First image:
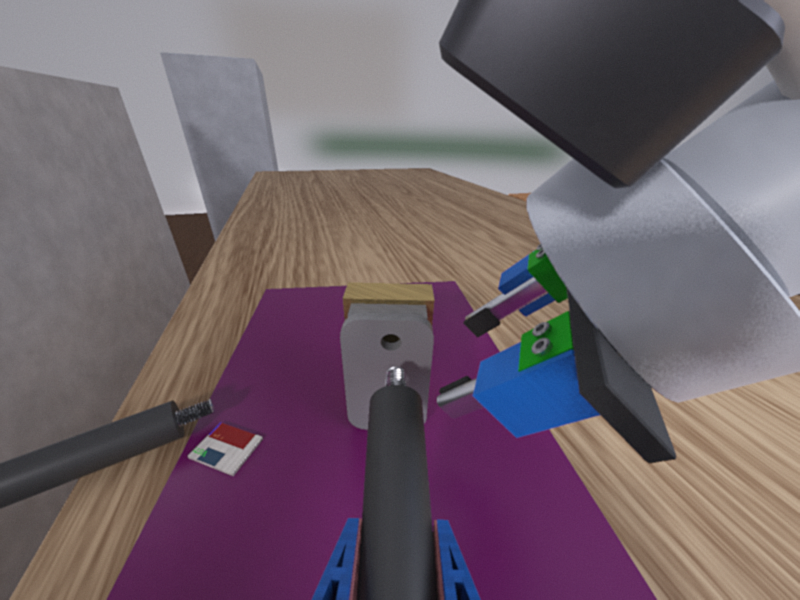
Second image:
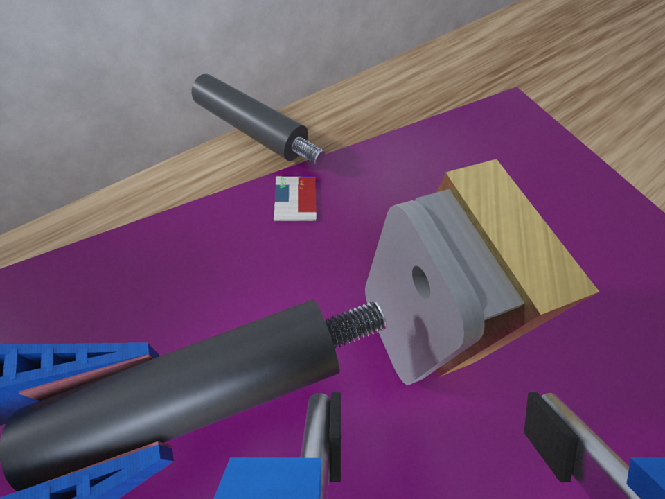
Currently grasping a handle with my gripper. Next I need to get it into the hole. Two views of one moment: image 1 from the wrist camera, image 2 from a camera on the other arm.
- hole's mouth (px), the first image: (390, 342)
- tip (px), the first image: (395, 373)
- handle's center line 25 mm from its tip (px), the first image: (396, 415)
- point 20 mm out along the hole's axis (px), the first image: (389, 369)
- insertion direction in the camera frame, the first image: [0.01, -0.50, 0.86]
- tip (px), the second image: (379, 314)
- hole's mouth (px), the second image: (420, 282)
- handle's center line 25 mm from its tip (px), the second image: (305, 343)
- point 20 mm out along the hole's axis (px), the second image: (361, 302)
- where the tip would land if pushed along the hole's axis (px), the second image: (418, 301)
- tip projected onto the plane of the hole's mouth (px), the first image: (396, 355)
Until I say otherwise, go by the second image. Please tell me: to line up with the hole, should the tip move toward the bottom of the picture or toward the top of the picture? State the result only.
up
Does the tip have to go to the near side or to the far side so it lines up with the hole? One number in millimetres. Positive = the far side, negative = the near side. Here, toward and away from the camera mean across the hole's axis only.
-7.5
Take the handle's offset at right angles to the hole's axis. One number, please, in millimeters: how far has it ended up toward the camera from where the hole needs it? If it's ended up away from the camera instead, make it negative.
-7.5 mm
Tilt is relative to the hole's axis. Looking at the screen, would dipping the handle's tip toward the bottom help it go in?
Yes
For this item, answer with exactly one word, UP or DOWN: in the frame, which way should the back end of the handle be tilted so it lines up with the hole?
UP
